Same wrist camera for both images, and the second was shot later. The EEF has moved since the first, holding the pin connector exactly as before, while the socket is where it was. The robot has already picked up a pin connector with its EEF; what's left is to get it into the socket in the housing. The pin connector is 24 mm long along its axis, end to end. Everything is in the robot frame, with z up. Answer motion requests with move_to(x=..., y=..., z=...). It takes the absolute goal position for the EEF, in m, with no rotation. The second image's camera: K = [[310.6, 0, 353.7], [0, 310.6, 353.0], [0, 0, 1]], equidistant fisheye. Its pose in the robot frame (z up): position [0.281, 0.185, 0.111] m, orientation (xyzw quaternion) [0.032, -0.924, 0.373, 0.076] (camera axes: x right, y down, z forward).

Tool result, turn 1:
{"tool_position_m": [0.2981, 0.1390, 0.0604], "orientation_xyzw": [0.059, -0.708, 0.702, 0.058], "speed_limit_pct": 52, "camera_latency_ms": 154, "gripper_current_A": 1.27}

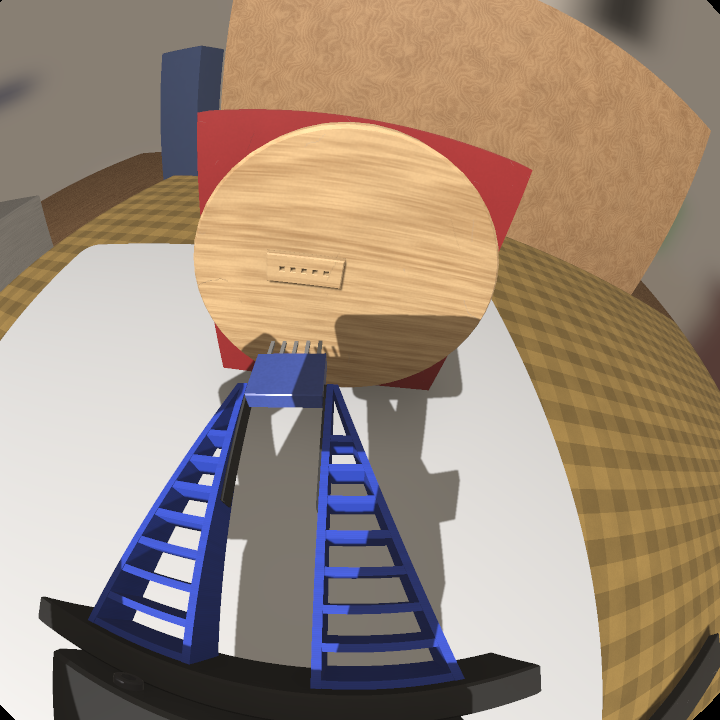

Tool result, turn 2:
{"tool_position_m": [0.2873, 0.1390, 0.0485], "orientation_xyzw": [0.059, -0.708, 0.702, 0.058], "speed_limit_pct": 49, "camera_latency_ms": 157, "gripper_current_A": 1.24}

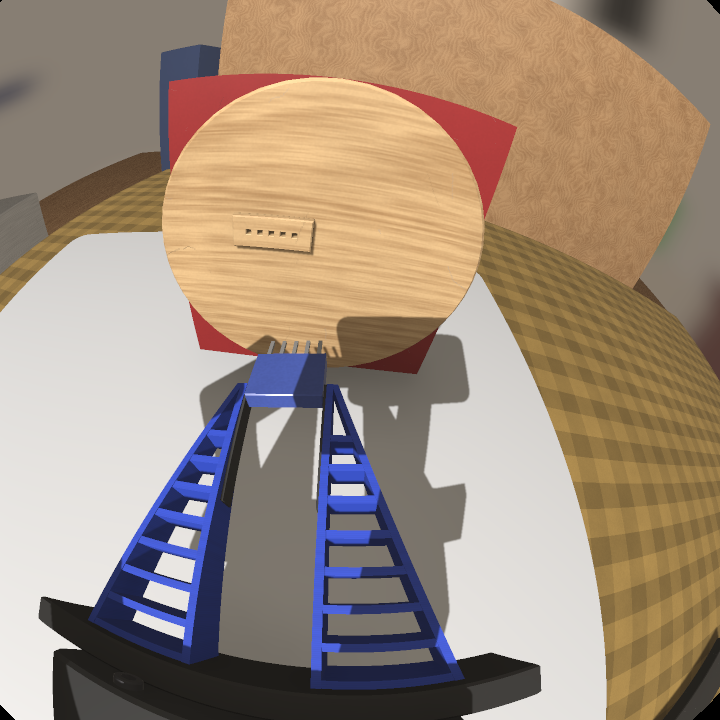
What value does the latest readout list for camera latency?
157 ms
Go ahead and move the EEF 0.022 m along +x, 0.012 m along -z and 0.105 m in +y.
move_to(x=0.3093, y=0.2440, z=0.0365)
